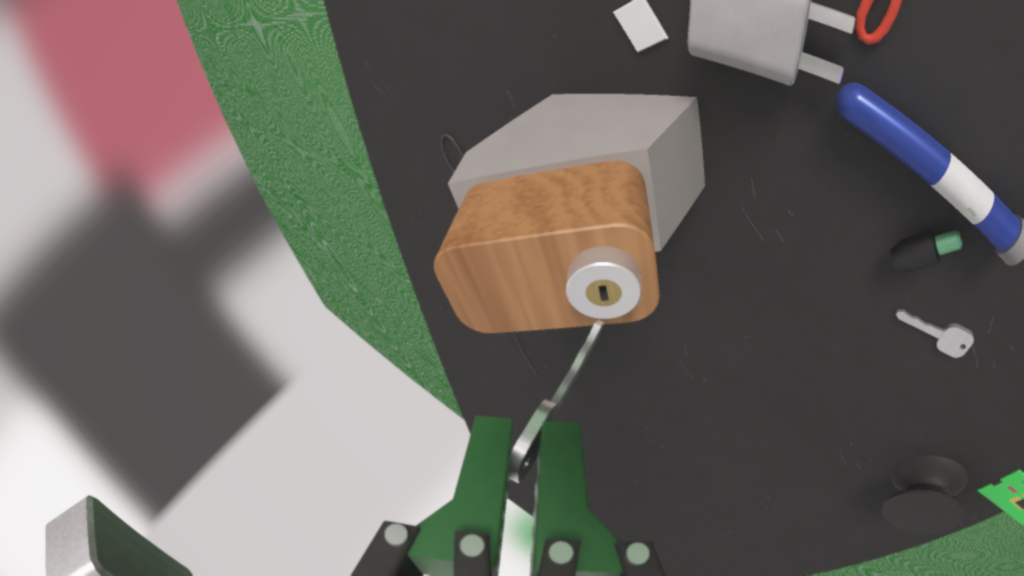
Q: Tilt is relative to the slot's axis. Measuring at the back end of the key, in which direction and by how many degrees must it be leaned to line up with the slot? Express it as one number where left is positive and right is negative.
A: -21°
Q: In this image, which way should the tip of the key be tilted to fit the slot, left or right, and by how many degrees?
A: Left, 21 degrees
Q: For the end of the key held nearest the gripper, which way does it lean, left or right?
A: left
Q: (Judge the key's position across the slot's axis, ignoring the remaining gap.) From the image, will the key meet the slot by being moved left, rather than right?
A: No
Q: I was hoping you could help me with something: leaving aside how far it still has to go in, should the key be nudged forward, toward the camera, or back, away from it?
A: back
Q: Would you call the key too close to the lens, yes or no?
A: Yes
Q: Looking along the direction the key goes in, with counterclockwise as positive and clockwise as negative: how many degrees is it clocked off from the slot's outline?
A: -17°
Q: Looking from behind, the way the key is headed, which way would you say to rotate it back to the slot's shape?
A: Counterclockwise.
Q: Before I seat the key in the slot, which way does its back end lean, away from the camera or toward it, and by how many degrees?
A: Away from the camera, by 5 degrees.
